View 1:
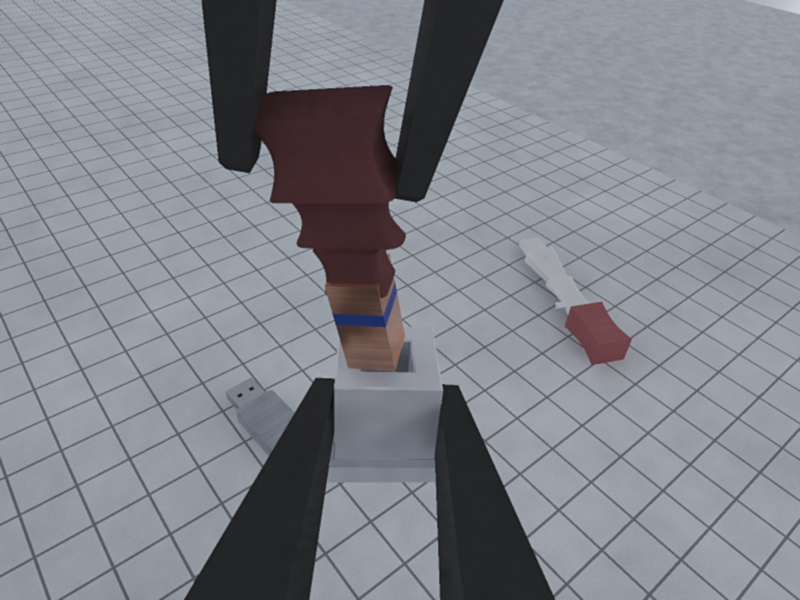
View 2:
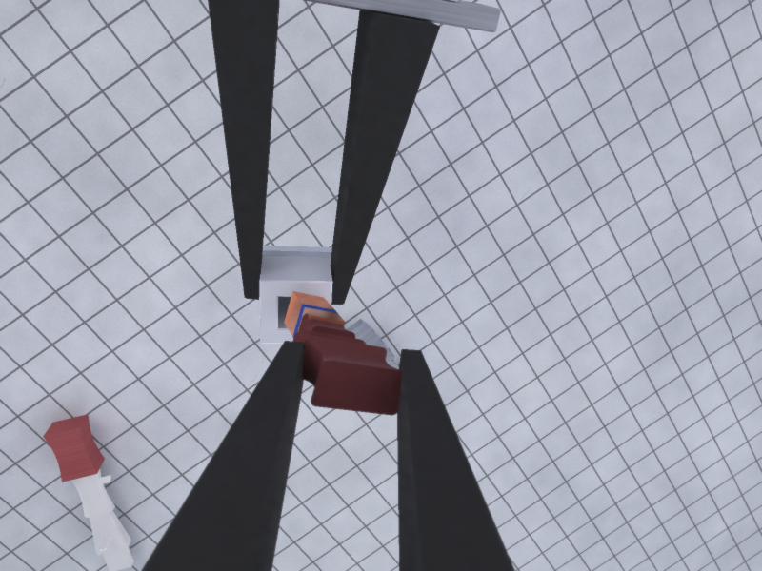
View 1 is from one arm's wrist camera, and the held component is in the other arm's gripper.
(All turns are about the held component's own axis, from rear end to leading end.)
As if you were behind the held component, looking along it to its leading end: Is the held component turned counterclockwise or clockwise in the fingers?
Clockwise
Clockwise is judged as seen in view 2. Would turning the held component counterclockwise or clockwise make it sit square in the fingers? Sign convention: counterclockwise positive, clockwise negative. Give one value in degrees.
13
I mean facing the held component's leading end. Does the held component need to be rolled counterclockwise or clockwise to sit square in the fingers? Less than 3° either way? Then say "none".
Clockwise
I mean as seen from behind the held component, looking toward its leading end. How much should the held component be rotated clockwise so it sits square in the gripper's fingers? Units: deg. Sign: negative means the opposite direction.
-13
